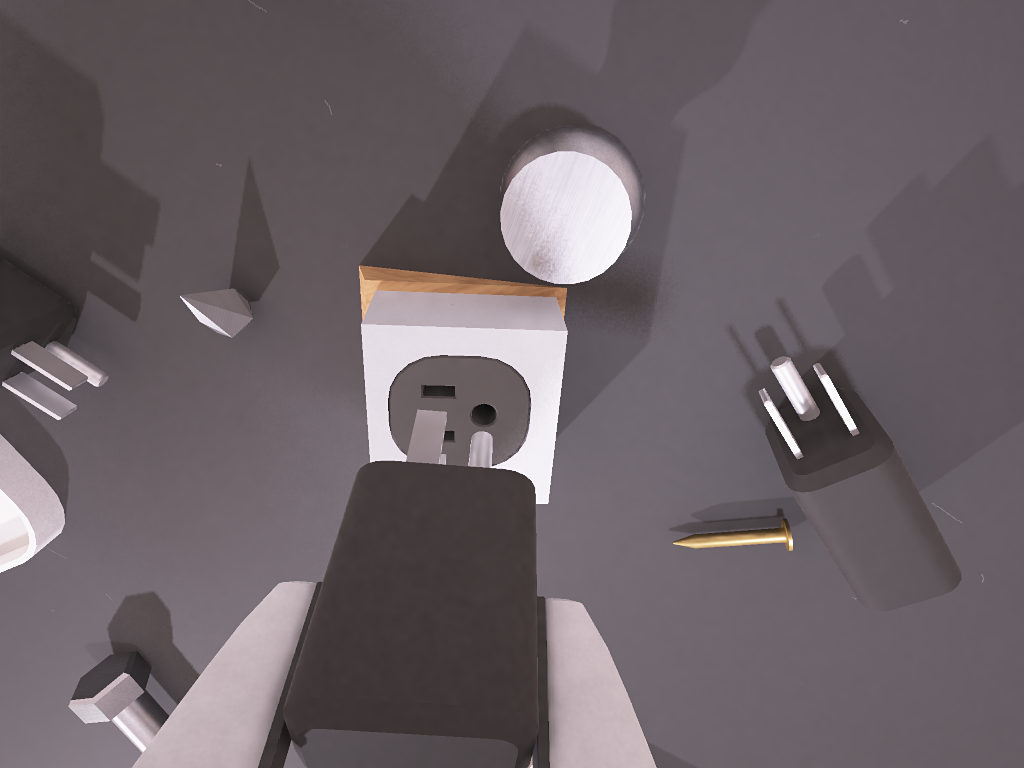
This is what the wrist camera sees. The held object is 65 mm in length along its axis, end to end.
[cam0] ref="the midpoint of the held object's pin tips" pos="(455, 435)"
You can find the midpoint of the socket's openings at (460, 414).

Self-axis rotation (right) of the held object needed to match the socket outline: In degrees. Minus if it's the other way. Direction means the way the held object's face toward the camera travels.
-1

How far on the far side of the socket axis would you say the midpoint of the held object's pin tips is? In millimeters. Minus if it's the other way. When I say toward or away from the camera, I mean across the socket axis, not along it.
-3.1

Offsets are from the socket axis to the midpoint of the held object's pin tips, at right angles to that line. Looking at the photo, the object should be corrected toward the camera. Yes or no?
No

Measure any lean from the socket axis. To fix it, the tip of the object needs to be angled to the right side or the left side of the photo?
It needs to be angled to the left side.

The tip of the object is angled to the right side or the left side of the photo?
It is angled to the right side.

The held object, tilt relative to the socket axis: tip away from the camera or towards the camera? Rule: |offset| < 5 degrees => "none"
towards

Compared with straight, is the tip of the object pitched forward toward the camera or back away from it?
The tip is pitched forward toward the camera.
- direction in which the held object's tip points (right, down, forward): [0.02, -0.62, 0.79]
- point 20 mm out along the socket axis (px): (457, 463)
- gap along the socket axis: 13.9 mm
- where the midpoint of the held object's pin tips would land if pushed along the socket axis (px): (457, 403)
